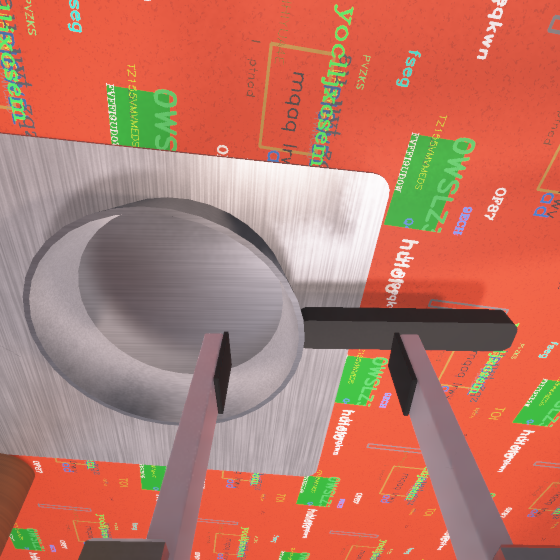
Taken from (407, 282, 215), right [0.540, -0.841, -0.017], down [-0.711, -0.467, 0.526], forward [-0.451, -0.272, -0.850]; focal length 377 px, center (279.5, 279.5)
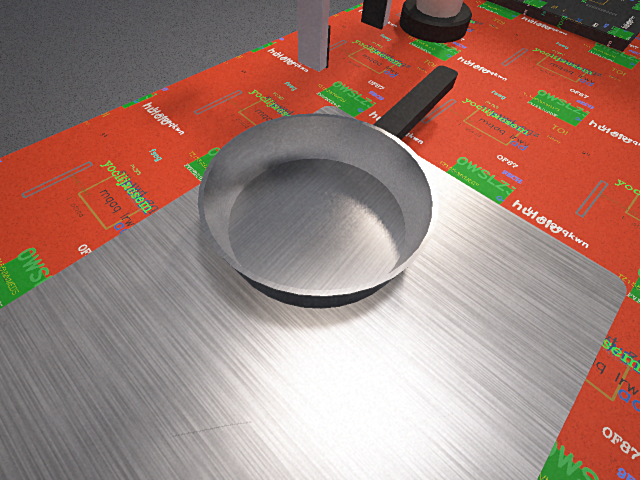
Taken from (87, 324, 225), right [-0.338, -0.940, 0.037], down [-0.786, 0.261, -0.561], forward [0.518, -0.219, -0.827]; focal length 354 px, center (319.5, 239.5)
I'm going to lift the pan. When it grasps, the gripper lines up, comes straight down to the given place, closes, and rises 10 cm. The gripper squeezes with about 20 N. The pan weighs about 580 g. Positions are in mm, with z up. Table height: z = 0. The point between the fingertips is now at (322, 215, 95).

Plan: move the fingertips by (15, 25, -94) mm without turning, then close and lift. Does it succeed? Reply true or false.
false

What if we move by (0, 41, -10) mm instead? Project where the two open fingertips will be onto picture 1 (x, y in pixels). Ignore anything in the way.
(147, 290) and (309, 291)

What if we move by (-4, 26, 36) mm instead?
(140, 398) and (347, 400)

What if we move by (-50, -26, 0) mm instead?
(228, 432) and (363, 434)

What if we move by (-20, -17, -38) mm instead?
(249, 337) and (373, 338)

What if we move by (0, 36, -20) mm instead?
(164, 282) and (316, 282)

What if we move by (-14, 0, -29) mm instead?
(224, 326) and (358, 327)

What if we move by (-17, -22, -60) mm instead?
(262, 311) and (375, 312)

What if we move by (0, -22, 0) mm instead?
(274, 369) and (429, 370)
